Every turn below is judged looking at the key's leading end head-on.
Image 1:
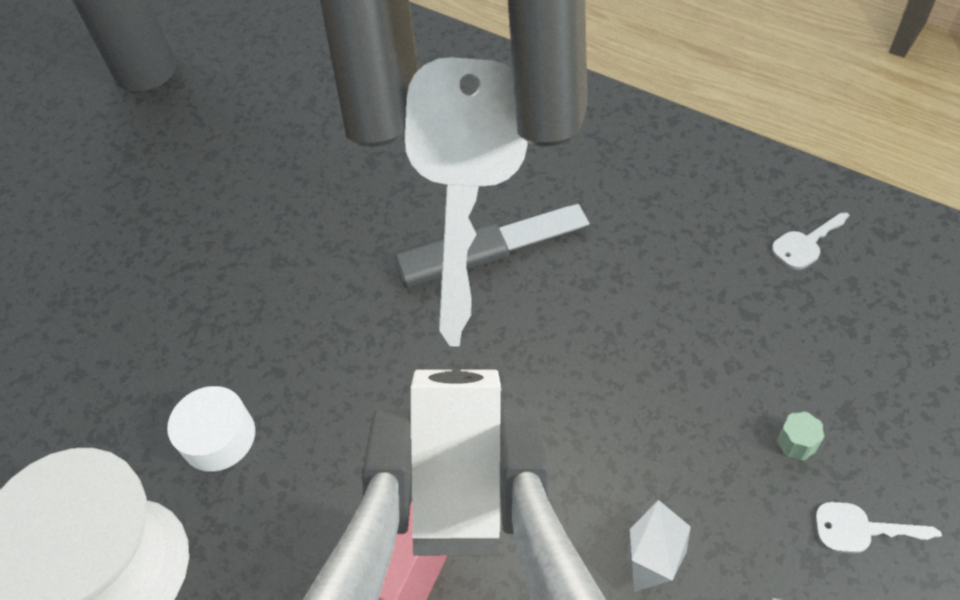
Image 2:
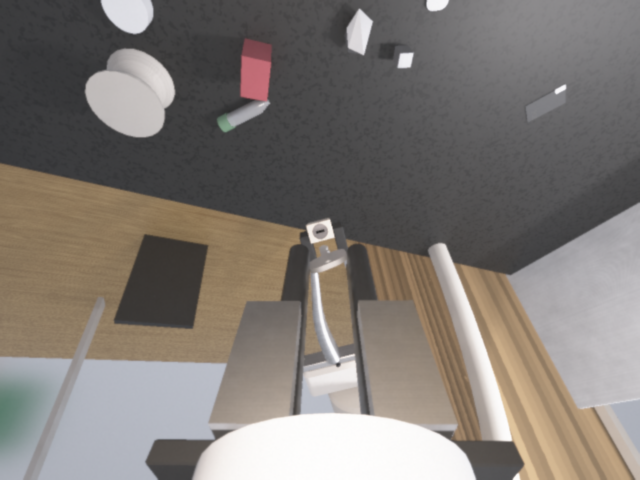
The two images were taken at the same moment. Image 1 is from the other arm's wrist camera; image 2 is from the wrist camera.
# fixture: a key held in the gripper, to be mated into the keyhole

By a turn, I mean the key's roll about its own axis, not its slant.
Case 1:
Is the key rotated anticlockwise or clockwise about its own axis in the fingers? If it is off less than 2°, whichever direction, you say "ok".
clockwise
